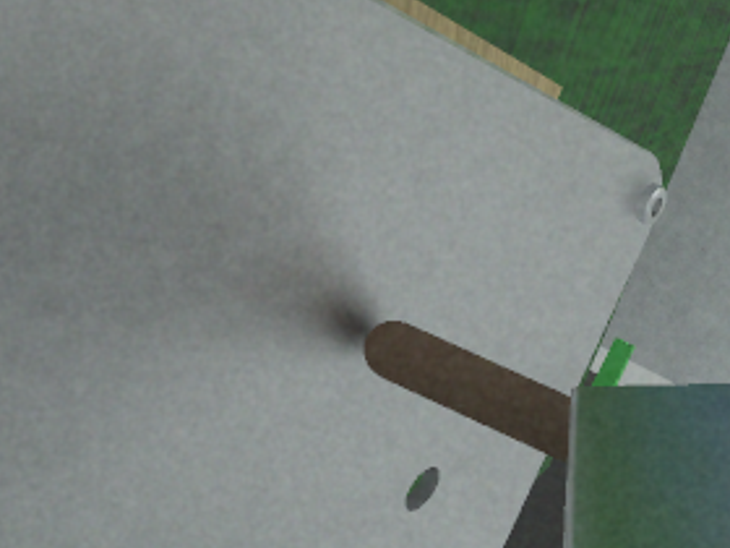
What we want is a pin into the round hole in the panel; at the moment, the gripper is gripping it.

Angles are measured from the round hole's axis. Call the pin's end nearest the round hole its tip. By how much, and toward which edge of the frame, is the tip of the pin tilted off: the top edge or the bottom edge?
6° toward the bottom edge
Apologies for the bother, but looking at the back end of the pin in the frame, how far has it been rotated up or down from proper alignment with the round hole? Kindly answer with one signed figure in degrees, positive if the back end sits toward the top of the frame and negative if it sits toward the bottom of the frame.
+6°
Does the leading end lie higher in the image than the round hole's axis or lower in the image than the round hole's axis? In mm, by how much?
10 mm higher
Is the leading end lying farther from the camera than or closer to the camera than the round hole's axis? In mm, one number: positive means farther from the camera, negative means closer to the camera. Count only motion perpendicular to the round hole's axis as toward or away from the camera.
-25
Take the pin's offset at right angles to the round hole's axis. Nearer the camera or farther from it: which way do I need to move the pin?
Farther from it.
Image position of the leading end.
[370, 339]
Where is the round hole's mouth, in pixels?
[422, 489]
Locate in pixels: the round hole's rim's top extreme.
[436, 467]
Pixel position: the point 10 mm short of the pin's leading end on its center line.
[467, 383]
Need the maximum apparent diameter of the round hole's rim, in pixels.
51
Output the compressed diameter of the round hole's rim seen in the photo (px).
22
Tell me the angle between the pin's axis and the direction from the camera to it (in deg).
60
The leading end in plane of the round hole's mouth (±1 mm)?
yes
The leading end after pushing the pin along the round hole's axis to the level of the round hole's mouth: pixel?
[368, 338]
